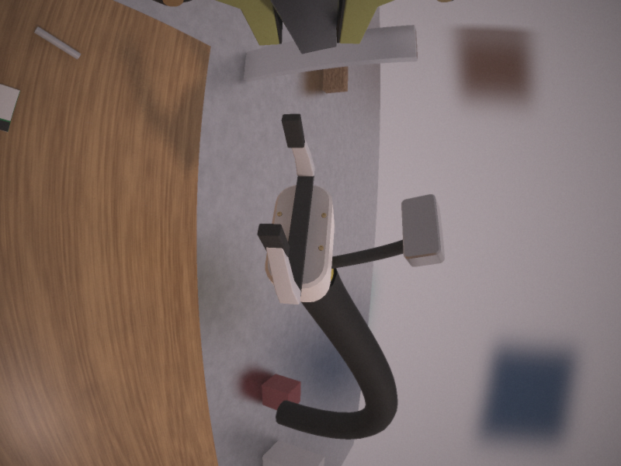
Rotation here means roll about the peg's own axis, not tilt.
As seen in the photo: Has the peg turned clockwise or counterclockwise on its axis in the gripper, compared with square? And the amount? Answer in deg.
12° counterclockwise
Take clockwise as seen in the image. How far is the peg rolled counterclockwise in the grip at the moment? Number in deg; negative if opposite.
12
